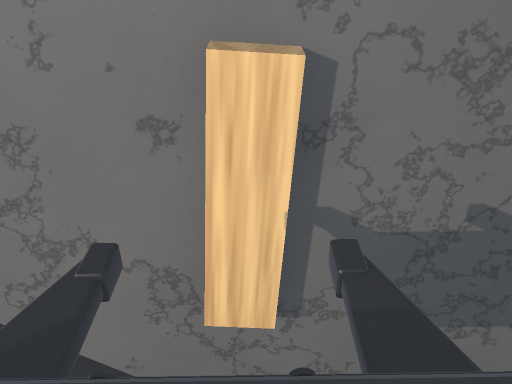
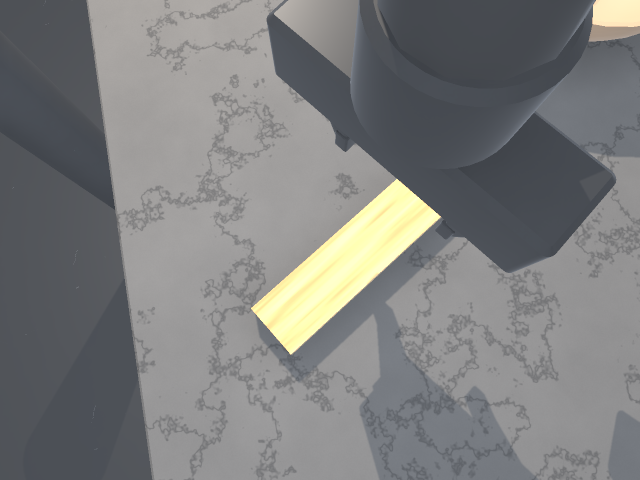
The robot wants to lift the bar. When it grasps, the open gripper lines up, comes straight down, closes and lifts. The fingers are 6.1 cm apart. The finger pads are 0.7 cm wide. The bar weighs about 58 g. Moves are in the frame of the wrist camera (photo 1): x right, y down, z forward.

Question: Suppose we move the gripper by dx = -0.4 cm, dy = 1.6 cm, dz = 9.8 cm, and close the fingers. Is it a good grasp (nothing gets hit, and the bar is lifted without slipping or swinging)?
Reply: Yes

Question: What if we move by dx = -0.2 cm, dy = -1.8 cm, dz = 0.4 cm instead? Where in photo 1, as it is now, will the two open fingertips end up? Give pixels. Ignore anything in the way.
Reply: (118, 195) and (320, 191)

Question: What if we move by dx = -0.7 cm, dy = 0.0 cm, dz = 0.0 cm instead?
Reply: (98, 255) and (305, 252)

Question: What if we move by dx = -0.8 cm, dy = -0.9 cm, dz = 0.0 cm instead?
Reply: (95, 225) and (303, 221)

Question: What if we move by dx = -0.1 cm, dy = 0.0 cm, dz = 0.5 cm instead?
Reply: (123, 252) and (323, 249)

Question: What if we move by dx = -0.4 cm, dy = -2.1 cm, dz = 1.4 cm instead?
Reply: (121, 185) and (308, 182)

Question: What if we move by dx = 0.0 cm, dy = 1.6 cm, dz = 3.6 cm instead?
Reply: (151, 282) and (312, 280)

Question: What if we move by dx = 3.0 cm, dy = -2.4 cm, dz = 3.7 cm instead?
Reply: (230, 176) and (391, 174)
